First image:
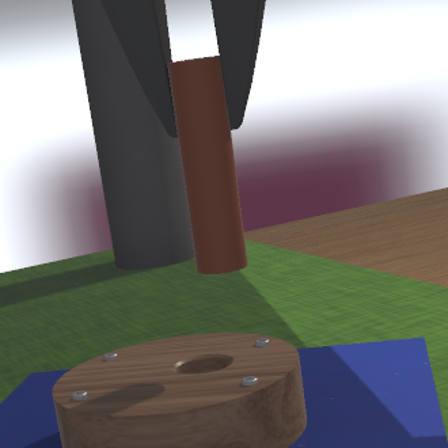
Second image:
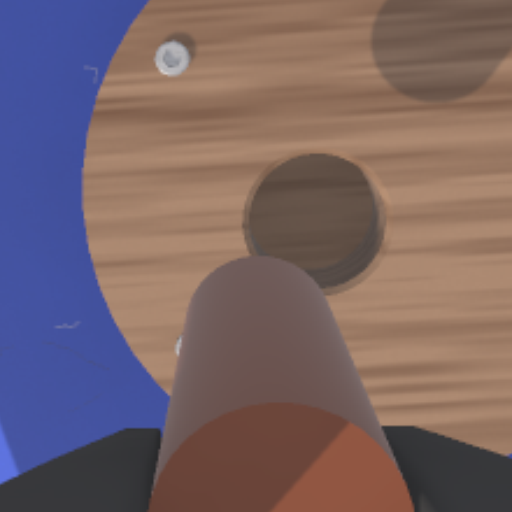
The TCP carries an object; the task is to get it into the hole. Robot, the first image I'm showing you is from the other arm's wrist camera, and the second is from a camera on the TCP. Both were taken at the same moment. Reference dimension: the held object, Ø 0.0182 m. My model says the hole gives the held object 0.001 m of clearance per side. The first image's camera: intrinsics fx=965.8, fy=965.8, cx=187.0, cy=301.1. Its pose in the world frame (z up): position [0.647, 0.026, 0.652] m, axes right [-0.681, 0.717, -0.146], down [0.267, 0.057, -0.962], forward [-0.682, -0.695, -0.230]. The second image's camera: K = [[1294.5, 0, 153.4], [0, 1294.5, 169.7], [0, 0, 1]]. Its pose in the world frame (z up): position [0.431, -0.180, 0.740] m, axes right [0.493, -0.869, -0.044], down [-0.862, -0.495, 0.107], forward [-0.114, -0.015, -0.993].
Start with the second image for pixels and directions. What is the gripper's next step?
Tilt the object's back end 2 degrees toward the bottom of the picture, pivoting on its tip. Shift the object 9.8 mm to the right and 8.5 mm toward the top of the picture. Then push it straight in.
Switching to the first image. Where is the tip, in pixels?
(222, 267)
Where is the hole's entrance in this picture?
(203, 363)
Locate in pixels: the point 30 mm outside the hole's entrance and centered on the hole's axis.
(191, 282)
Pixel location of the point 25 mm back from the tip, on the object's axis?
(212, 197)
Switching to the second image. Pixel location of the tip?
(258, 329)
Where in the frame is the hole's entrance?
(317, 222)
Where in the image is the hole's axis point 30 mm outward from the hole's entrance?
(337, 258)
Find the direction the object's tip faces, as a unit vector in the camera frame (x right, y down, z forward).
[0.06, -0.07, 1.00]
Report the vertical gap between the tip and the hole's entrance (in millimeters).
32.5
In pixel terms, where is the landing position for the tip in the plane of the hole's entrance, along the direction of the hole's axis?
(250, 278)
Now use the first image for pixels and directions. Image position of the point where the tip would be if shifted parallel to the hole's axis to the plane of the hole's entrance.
(234, 354)
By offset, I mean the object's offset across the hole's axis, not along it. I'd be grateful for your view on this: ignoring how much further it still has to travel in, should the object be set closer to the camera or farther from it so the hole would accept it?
closer
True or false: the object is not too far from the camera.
False
